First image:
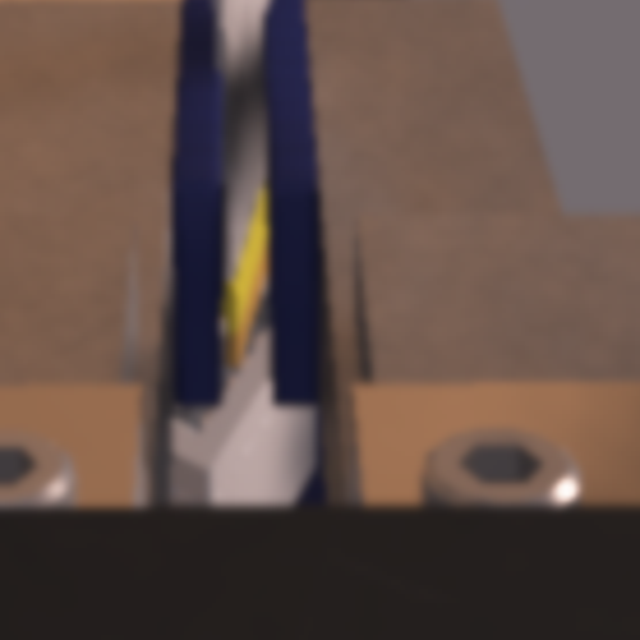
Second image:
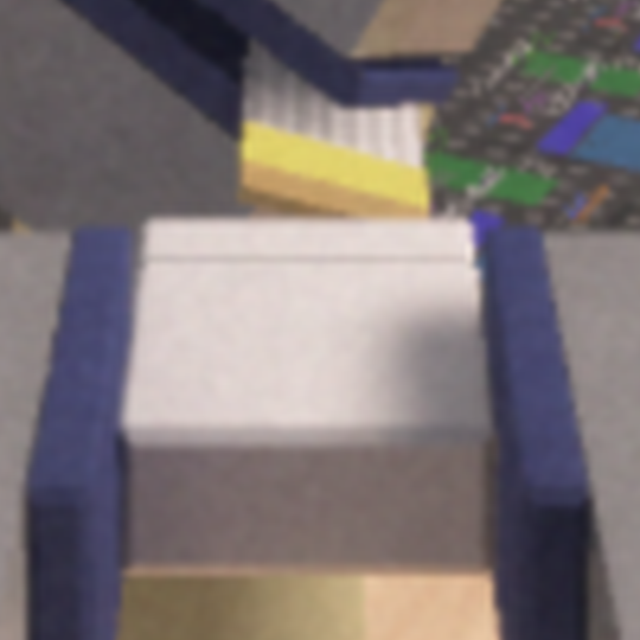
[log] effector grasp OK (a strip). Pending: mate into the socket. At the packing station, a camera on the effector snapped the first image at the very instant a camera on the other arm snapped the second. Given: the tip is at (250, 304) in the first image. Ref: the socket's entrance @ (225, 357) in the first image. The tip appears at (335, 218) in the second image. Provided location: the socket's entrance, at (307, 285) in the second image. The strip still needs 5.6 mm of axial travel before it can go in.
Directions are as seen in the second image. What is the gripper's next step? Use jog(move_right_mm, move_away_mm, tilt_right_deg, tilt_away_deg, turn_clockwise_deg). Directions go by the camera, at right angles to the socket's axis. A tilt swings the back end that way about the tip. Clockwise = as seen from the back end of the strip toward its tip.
jog(-1.4, 1.2, 0, -1, 16)

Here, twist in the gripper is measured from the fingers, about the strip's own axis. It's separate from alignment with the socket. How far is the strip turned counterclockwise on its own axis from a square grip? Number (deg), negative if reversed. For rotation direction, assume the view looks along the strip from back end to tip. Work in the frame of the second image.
-15
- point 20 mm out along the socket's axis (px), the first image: (221, 184)
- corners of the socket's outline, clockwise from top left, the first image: (252, 288), (279, 302), (196, 428), (169, 414)
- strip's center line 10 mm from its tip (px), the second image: (333, 152)
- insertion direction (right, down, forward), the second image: [0.00, 0.23, -0.97]
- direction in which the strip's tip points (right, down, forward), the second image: [0.00, 0.22, -0.98]
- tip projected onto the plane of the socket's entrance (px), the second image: (336, 260)
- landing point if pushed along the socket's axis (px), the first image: (251, 349)
